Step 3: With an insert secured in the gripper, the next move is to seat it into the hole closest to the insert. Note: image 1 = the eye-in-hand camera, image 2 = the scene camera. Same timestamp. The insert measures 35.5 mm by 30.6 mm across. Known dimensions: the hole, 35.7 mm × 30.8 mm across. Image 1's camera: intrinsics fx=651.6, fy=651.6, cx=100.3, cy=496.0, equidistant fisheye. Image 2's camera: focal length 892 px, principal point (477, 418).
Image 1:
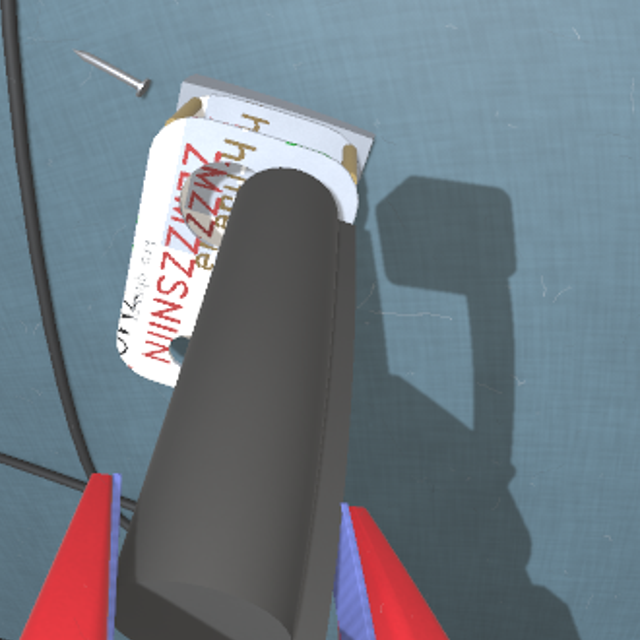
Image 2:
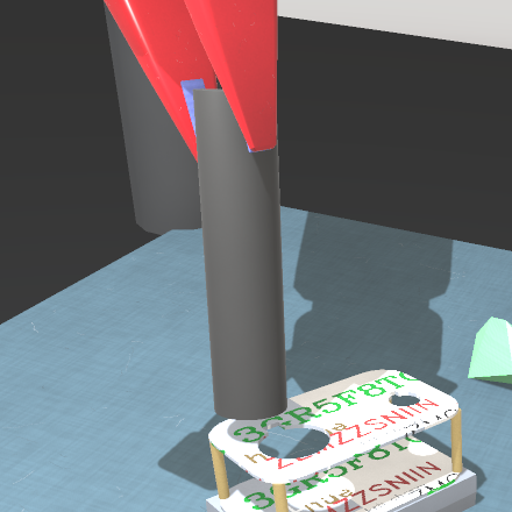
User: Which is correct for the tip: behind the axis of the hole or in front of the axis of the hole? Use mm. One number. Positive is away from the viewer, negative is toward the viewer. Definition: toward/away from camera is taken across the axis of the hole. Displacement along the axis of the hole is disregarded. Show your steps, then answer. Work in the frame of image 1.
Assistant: Image 1: tip at (285, 214), hole at (227, 207)
Image 2: tip at (251, 407), hole at (294, 441)
Let g be the gap along the axis, d the offset away from image 1's camera, and s the offset to the right in image 1
s ≈ 16.9 mm
In image 1 it looks -5.9 mm out along the axis: 0.4 g + 0.91 d - 0.09 s = -5.9
In image 2 it looks 16.5 mm out along the axis: 0.88 g + 0.19 d + 0.43 s = 16.5
Solving: g = 12.7 mm, d = -10.4 mm
Final answer: -10.4
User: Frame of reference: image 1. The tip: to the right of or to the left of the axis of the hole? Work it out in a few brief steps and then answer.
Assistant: Tip at (285, 214), hole at (227, 207)
Gap along the axis ≈ 12.7 mm
Pushed straight in, it lands at (289, 199)
Its miss has a component of 55.3 px to the right
Scale that way ≈ 3.27 px/mm
Offset = 55.3 / 3.27 = 16.9 mm
Final answer: Right
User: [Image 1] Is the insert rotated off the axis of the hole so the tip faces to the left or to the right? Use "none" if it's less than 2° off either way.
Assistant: Left
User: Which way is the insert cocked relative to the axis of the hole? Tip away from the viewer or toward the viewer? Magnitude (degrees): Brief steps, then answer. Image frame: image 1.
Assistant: Tip at (285, 214)
50 mm back along its center line: (266, 318)
If it were straight, that would be at (263, 295)
The difference has a component of 20.5 px away from the viewer
At about 3.73 px/mm, that's 20.5 / 3.73 = 5.5 mm
Its tail end leans asin(5.5 / 50) = 6° that way, so its tip points toward the viewer
Final answer: 6° toward
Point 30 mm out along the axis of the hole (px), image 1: (208, 246)
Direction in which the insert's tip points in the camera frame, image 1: [0.29, -0.79, 0.54]
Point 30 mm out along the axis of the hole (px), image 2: (286, 377)
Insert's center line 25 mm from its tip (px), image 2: (248, 351)
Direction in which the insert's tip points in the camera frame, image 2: [-0.04, 0.93, 0.36]
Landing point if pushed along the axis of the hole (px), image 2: (254, 433)
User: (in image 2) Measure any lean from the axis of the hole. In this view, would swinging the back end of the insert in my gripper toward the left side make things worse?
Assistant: No
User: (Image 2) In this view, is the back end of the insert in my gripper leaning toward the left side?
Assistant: No
